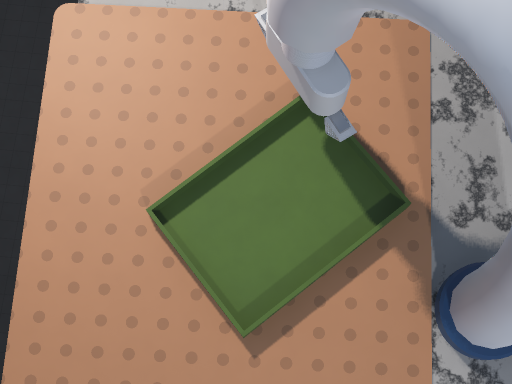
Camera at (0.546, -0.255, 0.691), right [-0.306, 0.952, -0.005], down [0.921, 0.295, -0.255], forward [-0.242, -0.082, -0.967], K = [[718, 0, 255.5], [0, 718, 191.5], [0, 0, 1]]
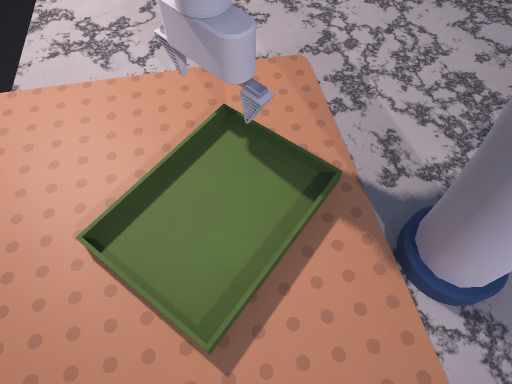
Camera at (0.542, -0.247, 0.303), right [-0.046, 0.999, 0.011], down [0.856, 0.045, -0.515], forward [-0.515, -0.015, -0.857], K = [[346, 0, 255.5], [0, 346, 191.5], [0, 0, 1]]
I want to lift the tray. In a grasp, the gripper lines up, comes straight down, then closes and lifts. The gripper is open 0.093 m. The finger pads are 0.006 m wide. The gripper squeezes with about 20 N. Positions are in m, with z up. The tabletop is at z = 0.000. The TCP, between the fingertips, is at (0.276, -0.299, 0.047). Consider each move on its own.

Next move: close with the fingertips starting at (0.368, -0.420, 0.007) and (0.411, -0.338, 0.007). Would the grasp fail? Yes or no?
No

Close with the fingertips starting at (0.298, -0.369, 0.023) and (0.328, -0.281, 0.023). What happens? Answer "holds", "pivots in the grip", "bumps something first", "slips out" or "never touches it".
never touches it

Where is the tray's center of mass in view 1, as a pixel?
(278, 209)

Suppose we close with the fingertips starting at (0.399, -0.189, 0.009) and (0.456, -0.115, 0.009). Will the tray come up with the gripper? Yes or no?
No

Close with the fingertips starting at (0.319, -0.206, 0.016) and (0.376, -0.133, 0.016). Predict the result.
A finger hits the tray on the way in.

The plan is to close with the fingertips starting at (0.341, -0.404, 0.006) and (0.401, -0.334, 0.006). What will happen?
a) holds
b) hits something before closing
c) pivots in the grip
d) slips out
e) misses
a

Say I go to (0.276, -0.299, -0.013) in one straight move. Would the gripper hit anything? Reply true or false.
true

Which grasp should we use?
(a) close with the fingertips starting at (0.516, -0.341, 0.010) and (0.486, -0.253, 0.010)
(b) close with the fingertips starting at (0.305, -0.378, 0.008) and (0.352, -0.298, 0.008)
(b)

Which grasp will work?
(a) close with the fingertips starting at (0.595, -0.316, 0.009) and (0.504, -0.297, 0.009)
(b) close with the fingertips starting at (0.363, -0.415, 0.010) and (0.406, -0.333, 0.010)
(b)
